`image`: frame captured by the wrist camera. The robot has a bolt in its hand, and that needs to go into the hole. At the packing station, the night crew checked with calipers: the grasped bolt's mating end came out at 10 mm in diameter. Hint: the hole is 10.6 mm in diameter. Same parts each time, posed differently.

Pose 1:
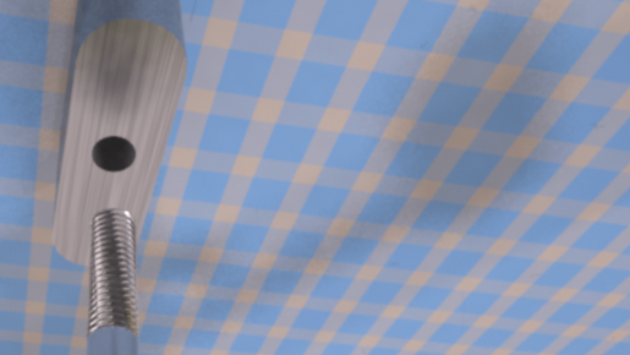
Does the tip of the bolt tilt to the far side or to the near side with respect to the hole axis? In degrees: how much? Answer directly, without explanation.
0.0°
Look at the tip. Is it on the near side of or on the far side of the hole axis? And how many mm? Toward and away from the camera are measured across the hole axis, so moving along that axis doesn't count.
0 mm
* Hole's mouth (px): (113, 154)
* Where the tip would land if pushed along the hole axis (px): (113, 153)
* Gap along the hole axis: 24 mm

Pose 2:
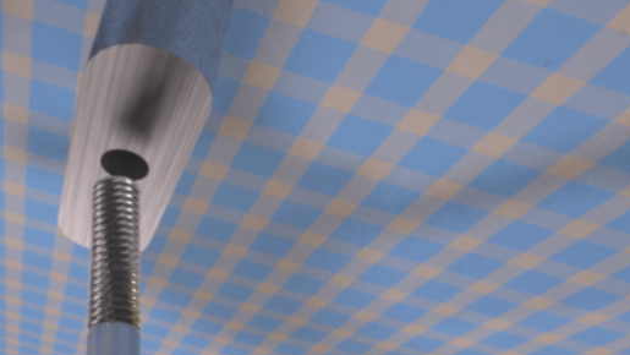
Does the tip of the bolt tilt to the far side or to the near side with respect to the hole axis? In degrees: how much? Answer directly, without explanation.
2.4° to the far side
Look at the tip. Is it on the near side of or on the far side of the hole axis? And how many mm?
2 mm to the near side
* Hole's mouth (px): (124, 165)
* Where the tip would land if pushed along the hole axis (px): (124, 158)
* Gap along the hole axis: 8 mm

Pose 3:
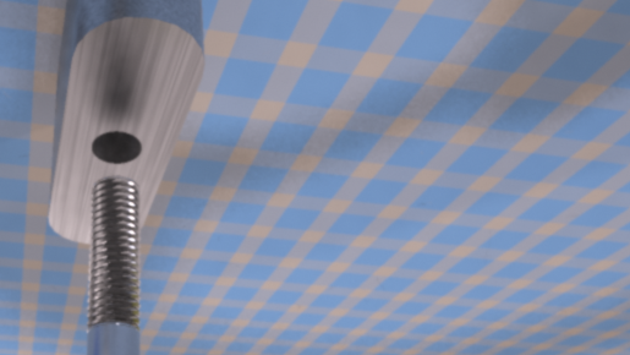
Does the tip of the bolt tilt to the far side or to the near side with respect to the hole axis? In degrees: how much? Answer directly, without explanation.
0.0°
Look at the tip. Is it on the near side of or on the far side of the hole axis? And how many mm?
0 mm
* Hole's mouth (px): (116, 148)
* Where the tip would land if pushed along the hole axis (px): (116, 148)
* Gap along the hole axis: 10 mm

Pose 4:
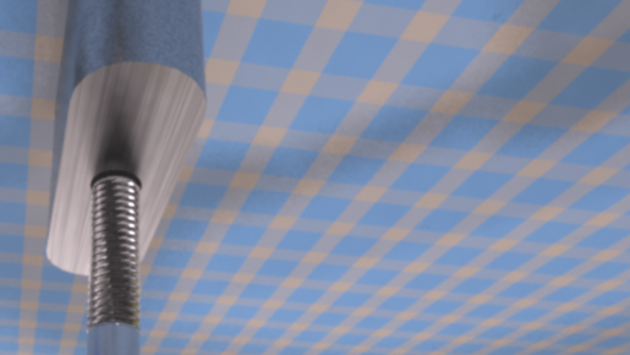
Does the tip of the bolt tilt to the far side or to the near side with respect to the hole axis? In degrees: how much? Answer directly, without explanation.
0.2° to the far side
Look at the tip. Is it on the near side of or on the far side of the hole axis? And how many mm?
0 mm
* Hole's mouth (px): (116, 185)
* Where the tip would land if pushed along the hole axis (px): (116, 185)
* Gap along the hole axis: 1 mm

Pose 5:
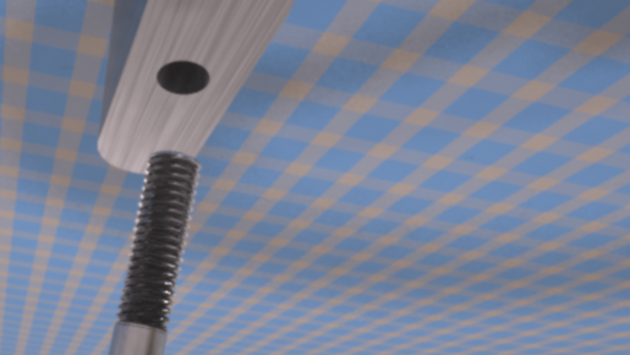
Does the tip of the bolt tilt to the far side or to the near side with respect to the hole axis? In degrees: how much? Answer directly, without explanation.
9.2° to the near side
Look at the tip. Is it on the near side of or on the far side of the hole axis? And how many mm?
4 mm to the near side
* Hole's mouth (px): (183, 78)
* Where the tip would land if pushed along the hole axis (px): (183, 63)
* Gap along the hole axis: 21 mm

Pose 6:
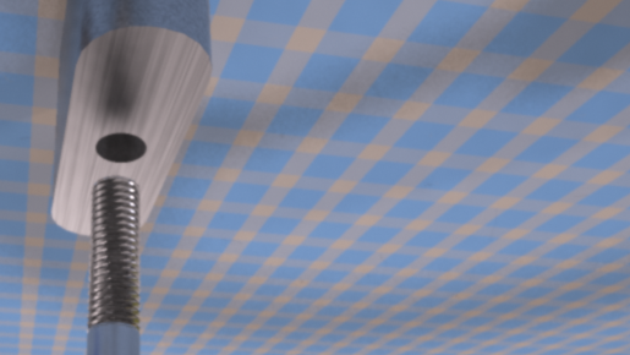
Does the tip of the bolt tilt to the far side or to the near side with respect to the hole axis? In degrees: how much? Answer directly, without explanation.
4.0° to the far side
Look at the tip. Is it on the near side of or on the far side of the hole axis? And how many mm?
1 mm to the far side
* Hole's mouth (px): (121, 148)
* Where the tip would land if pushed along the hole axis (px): (116, 151)
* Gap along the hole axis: 9 mm

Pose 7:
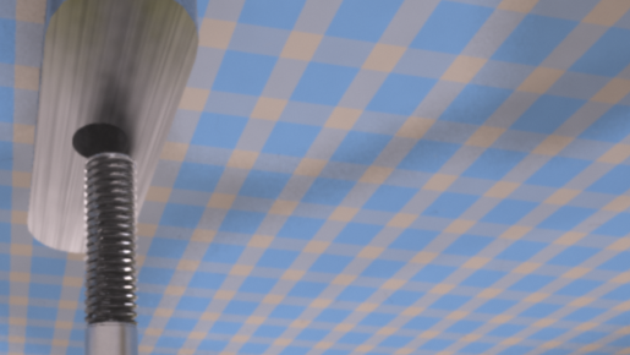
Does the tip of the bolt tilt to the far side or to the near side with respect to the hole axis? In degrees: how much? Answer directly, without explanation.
14.2° to the near side
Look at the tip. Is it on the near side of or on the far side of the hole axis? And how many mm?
3 mm to the far side
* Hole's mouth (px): (100, 142)
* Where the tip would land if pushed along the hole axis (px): (110, 154)
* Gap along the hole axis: 2 mm
